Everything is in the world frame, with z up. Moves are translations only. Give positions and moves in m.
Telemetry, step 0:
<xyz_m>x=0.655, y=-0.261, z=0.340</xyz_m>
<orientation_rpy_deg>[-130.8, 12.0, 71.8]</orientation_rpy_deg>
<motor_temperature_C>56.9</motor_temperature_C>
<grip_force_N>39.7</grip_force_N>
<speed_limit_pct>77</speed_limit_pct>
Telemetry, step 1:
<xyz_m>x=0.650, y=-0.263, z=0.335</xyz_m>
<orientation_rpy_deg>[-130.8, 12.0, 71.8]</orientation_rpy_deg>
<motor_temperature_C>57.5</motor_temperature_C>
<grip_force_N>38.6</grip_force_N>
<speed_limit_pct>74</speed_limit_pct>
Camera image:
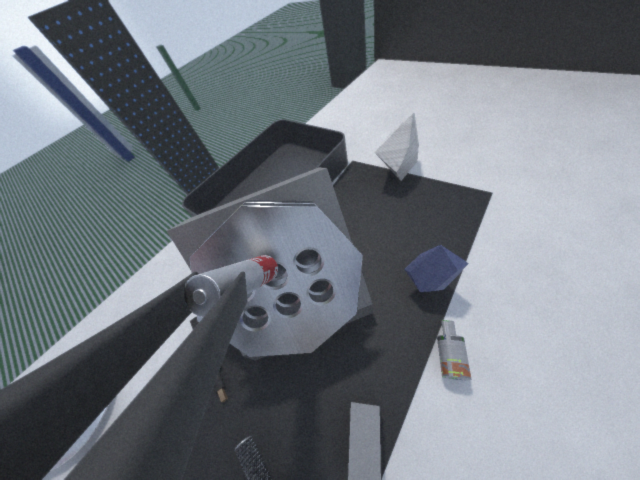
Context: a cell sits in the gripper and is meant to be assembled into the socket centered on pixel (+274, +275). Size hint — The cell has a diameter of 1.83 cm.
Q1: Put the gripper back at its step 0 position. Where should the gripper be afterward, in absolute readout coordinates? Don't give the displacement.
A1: x=0.655, y=-0.261, z=0.340
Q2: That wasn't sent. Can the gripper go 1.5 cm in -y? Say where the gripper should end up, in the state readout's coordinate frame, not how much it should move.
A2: x=0.650, y=-0.278, z=0.335
